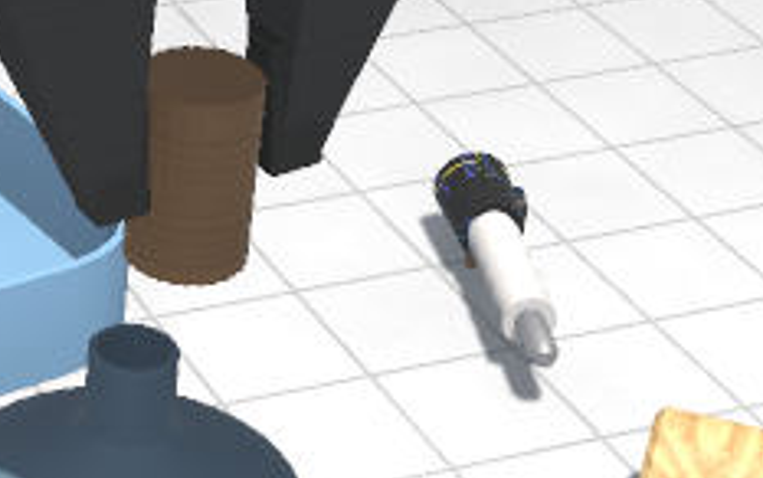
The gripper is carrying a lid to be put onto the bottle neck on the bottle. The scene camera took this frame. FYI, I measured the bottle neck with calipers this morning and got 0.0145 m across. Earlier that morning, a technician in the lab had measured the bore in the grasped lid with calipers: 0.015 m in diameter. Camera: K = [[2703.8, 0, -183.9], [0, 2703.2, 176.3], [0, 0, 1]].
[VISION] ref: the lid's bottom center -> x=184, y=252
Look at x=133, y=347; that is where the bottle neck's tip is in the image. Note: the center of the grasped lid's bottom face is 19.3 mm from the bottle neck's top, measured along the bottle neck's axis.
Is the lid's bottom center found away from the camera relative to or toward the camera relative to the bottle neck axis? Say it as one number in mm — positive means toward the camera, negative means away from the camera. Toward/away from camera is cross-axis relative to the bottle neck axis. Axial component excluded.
1.3
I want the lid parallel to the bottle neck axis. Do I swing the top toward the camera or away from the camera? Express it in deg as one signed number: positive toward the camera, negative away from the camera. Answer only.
0
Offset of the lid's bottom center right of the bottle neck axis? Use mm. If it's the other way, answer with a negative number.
6.6
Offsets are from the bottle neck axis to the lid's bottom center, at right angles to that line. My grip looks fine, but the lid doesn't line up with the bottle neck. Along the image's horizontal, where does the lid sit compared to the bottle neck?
To the right of it.
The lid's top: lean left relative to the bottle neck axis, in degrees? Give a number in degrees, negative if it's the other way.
0
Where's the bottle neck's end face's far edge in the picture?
x=136, y=322
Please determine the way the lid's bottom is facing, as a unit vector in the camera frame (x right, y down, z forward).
[-0.01, 0.86, 0.50]
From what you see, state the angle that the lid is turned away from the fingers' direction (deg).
5
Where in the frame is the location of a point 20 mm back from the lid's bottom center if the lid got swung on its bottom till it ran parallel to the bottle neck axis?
x=195, y=140
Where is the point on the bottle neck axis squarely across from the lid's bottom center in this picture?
x=142, y=244
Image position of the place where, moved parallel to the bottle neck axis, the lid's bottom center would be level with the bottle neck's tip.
x=175, y=356
